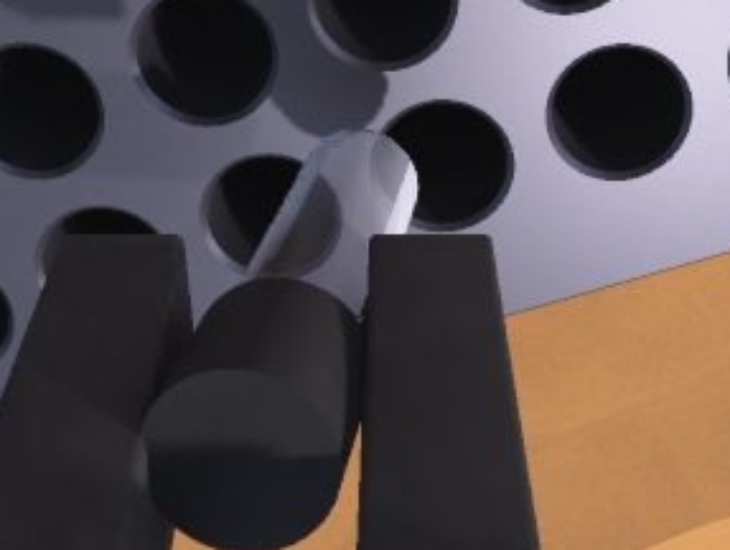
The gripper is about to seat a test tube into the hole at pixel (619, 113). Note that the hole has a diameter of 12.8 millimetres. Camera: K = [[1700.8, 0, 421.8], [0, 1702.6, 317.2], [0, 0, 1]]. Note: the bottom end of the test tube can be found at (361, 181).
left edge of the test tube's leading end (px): (309, 185)
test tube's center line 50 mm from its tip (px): (253, 431)
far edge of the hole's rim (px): (622, 174)
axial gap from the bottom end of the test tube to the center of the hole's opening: 12 mm
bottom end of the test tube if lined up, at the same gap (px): (632, 165)
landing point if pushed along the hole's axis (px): (365, 129)

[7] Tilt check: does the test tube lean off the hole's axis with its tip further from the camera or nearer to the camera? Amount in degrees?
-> further, 7 degrees

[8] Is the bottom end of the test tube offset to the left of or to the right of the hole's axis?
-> left

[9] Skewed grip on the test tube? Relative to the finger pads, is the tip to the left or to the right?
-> right

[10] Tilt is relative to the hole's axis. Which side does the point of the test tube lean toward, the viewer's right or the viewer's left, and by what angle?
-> The viewer's right, 5°

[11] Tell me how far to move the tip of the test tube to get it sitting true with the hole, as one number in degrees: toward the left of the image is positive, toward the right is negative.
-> 5°
